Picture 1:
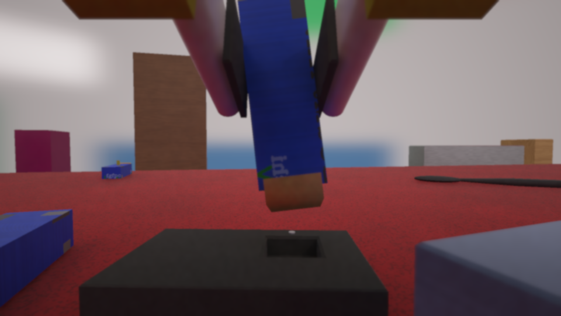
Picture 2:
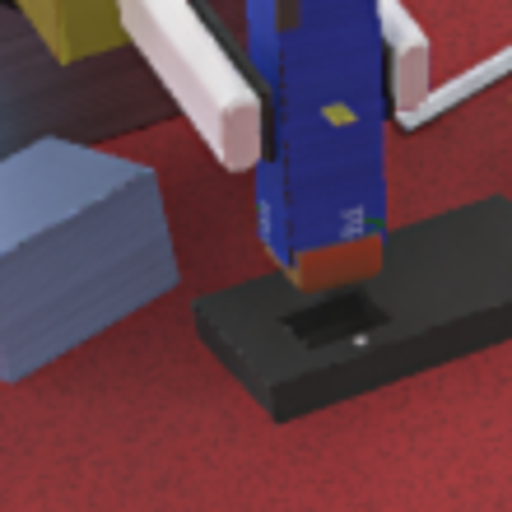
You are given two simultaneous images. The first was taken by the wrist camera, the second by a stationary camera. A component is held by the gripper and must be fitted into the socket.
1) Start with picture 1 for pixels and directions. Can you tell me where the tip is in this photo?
[295, 206]
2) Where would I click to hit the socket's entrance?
[292, 245]
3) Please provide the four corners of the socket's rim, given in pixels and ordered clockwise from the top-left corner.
[267, 236], [316, 236], [322, 256], [262, 255]
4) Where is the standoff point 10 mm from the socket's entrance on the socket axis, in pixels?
[292, 209]
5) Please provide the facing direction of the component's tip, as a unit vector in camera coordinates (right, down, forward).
[0.12, 0.99, -0.06]
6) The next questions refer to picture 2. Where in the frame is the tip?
[323, 269]
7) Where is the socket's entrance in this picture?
[335, 316]
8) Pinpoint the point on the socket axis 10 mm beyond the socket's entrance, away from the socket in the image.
[325, 266]
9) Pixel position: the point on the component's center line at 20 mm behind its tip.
[319, 168]
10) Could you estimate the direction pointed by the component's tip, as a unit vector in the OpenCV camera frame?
[-0.07, 0.86, 0.50]
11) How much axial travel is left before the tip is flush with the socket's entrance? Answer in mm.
10.6 mm
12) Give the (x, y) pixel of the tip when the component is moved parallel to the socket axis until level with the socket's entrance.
[334, 321]
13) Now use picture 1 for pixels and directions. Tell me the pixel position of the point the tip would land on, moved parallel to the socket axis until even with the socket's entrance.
[295, 243]
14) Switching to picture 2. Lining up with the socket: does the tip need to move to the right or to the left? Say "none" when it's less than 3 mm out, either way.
none
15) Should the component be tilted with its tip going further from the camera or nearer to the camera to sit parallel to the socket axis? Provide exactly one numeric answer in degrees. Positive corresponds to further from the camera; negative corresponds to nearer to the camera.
-3
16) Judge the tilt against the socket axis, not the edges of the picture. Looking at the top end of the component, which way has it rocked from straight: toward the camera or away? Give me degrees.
Toward the camera, 3°
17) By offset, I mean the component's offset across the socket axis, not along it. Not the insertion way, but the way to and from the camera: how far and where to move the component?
1.8 mm farther from the camera
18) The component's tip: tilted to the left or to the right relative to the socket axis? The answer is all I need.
Left
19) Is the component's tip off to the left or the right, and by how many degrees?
The left, 8°
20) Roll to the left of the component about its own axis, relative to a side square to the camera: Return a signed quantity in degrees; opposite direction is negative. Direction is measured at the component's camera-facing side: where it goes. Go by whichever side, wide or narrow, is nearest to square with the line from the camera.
-23
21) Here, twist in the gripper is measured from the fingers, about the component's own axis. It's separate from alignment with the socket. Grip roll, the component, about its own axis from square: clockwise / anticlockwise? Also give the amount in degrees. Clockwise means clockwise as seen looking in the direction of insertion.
Clockwise, 1°
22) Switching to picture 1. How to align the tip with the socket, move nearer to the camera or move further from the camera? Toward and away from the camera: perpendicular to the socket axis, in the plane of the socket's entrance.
Nearer
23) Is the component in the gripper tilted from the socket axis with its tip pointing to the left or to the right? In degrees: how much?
Right, 7°
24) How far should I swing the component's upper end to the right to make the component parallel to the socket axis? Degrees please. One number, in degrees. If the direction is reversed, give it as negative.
7
